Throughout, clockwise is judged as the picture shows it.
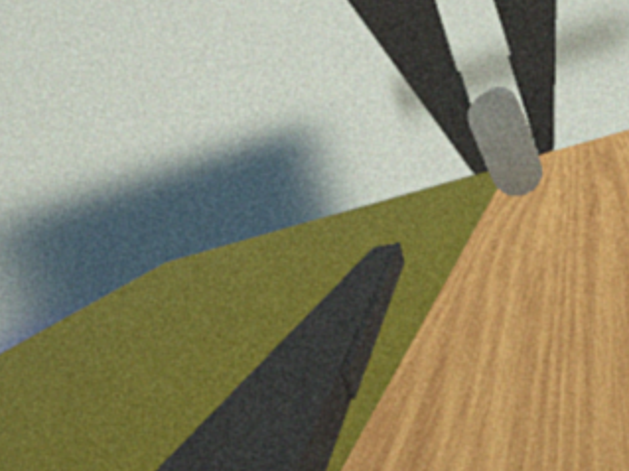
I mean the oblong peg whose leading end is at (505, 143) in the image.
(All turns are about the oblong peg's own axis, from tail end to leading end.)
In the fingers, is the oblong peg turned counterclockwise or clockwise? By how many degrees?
Counterclockwise, 5 degrees
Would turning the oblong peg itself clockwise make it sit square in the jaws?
Yes
